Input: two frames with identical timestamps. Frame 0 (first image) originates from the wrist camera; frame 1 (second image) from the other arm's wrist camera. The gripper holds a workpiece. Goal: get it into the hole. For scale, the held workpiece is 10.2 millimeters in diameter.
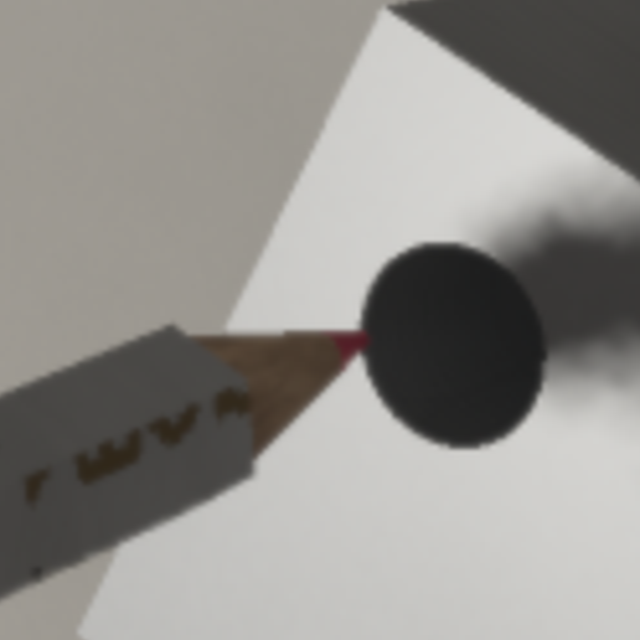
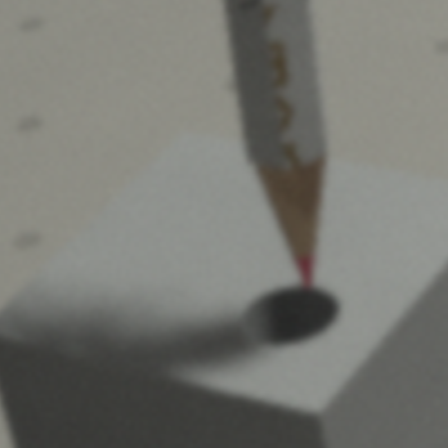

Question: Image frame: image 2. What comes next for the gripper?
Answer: Tilt the workpiece's back end 4 degrees to the near side, pivoting on its leading end. Move the workpiece 2.7 mm left and 1.3 mm to the far side. Then guide it straight in.
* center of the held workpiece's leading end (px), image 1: (361, 338)
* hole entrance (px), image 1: (451, 345)
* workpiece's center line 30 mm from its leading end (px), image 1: (30, 484)
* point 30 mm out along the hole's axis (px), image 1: (140, 450)
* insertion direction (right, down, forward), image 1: [0.68, -0.11, 0.72]
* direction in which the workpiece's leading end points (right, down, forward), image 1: [0.69, -0.18, 0.70]
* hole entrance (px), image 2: (289, 315)
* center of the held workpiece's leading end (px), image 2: (308, 283)
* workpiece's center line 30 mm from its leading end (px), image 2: (273, 39)
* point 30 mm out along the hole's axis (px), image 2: (246, 85)
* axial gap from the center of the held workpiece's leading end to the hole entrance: 4.5 mm
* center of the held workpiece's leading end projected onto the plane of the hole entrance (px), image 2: (314, 316)
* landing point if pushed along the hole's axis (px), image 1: (405, 324)
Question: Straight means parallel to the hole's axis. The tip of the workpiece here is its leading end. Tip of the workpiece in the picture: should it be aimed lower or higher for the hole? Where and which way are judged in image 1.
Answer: lower
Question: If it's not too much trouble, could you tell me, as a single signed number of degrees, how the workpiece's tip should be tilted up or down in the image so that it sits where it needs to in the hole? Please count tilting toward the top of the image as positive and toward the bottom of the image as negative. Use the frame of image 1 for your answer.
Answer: -3°
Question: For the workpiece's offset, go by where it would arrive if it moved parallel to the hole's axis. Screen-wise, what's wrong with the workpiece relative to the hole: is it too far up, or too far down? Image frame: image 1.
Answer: It's too far up on the screen.
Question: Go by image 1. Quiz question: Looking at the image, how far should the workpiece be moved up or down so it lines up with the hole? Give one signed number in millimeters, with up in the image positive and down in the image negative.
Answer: -1.9 mm
